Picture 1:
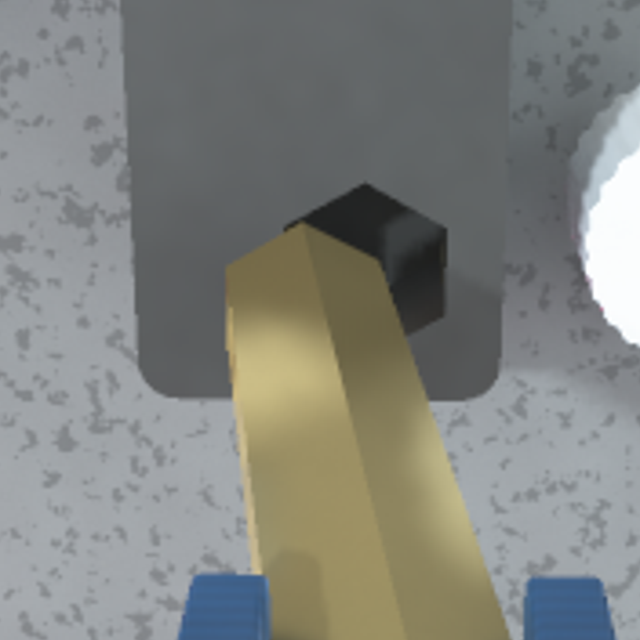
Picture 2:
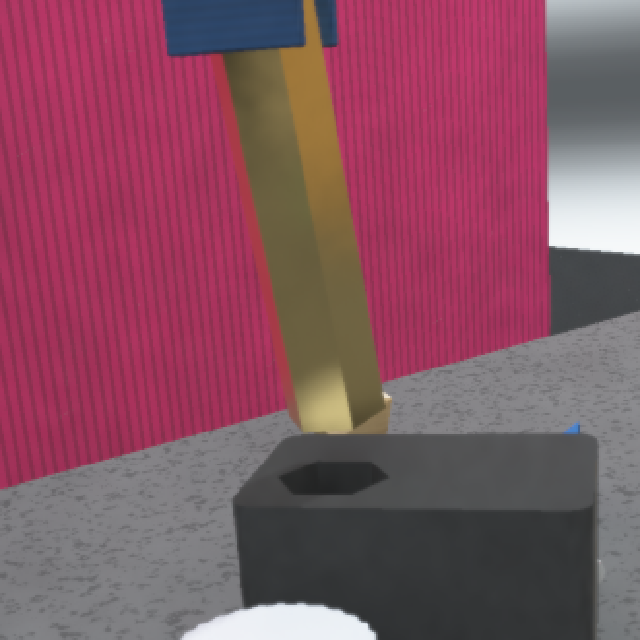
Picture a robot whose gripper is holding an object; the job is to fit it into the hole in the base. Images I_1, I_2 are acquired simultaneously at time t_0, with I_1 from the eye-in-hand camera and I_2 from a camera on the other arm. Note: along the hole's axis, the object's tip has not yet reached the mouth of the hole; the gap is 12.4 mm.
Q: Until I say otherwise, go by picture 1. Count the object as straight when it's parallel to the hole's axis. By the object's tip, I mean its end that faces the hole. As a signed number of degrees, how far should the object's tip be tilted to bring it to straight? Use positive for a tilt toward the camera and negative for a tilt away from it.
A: -3°
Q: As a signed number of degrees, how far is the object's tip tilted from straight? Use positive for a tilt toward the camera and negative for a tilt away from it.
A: +3°
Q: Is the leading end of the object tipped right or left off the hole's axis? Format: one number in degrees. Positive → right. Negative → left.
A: -9
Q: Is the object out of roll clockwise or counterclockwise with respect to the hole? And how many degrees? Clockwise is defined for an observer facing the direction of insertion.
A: 0 degrees
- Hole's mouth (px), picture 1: (365, 272)
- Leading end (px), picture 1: (302, 303)
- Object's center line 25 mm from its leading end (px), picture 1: (323, 396)
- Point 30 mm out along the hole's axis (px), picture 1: (359, 357)
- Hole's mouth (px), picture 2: (333, 477)
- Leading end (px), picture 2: (336, 412)
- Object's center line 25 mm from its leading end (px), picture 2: (315, 304)
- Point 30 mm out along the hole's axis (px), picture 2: (322, 341)
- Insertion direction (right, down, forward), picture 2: [0.08, 0.94, 0.33]
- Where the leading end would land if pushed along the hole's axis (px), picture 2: (340, 465)
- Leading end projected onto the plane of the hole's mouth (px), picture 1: (308, 271)
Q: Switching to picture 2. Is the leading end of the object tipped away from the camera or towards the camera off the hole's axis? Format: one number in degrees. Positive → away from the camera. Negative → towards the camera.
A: 7
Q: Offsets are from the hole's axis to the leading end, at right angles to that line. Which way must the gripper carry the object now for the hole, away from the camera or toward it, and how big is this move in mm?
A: Toward the camera, 7.3 mm.
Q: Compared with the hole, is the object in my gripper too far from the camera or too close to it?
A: It's too far from the camera.
